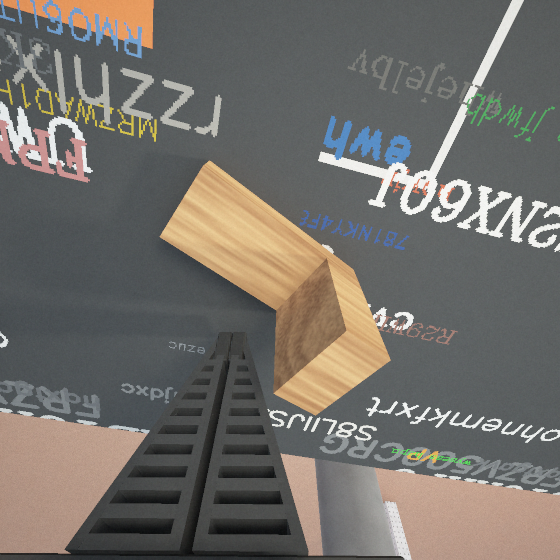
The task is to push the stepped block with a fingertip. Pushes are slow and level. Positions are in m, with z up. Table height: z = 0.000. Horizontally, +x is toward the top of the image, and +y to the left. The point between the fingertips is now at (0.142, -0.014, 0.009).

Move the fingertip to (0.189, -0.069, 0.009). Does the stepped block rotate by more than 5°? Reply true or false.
true

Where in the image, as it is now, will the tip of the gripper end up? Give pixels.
(349, 262)

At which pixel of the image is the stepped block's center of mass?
(290, 289)

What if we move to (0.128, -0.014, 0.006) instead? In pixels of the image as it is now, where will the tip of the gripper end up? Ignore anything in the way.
(236, 357)
